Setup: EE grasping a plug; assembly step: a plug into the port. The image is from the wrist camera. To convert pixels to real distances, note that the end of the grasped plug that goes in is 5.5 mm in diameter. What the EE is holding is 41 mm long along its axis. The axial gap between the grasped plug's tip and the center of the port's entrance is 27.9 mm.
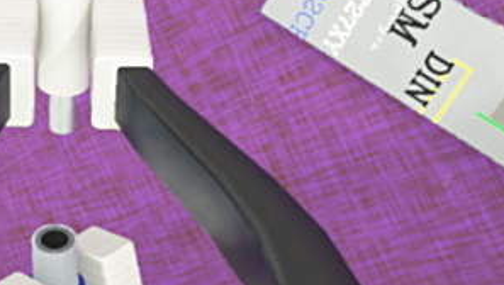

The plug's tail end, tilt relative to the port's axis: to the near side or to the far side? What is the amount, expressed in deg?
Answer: 0°
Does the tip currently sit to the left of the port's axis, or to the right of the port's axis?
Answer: right
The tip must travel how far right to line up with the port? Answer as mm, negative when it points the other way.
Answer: -2.3
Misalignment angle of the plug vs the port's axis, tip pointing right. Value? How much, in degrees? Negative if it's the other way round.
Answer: -2
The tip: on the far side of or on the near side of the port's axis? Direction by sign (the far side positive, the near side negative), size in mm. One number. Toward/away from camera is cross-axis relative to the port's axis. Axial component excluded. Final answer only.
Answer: 0.6
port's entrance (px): (54, 239)
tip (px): (62, 129)
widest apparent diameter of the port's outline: 29 px
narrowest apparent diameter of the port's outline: 19 px
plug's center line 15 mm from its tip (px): (63, 65)
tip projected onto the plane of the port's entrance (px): (65, 237)
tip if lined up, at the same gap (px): (51, 131)
